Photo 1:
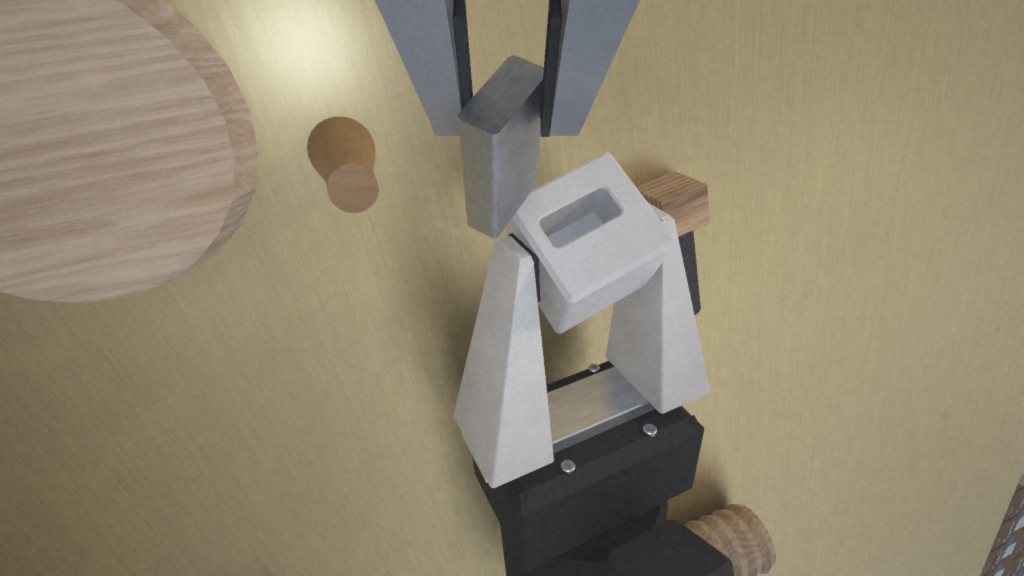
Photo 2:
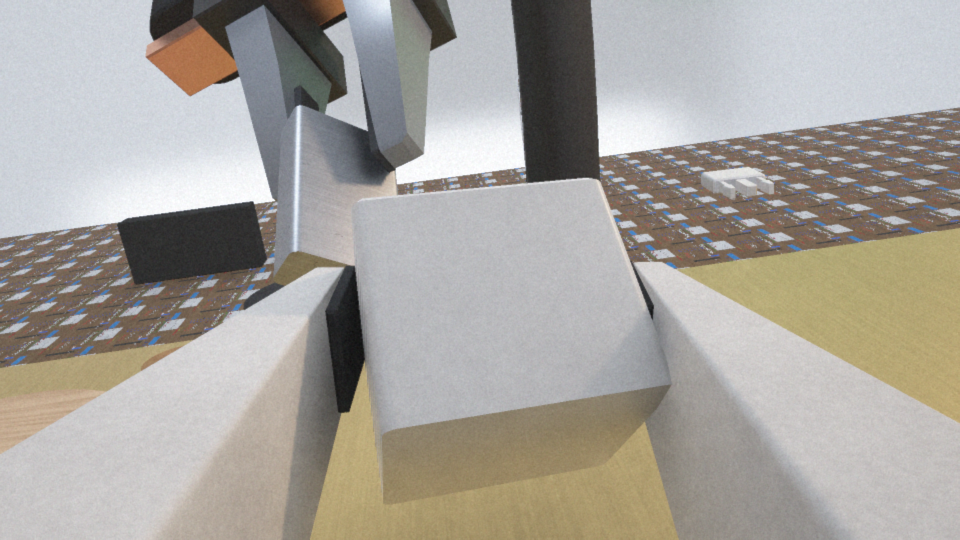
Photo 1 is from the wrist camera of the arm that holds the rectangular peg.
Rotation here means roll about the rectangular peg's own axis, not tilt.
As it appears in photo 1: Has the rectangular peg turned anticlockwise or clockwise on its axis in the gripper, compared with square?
Clockwise

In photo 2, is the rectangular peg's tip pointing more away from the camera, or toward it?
Toward

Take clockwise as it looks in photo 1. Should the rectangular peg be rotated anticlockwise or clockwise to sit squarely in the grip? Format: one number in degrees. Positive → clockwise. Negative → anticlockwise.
-31

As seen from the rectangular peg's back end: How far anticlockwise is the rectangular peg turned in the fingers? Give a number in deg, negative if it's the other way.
-31

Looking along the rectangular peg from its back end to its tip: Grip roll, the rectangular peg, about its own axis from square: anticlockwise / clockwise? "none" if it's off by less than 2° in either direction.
Clockwise

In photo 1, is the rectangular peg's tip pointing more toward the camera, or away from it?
Away
